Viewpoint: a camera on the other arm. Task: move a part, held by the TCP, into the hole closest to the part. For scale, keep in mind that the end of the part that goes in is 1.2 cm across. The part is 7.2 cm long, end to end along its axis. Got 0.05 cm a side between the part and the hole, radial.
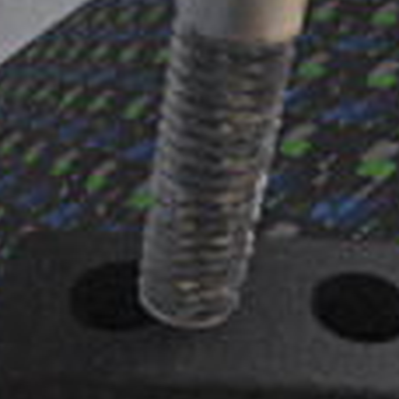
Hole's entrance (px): (121, 294)
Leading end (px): (187, 297)
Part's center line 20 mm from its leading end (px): (212, 157)
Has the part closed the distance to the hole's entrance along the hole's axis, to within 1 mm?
Yes
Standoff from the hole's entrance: 0.09 cm
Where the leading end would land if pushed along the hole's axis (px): (187, 302)
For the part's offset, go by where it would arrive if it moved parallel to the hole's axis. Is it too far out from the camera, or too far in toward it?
Too far in toward the camera, 1.9 mm.
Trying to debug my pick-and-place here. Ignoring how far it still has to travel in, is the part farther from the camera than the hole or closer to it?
Closer
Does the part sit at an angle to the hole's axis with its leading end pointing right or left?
Left
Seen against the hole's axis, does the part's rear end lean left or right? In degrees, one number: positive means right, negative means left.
8
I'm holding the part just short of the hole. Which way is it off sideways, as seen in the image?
Right.
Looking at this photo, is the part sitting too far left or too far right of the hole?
It's sitting too far right.
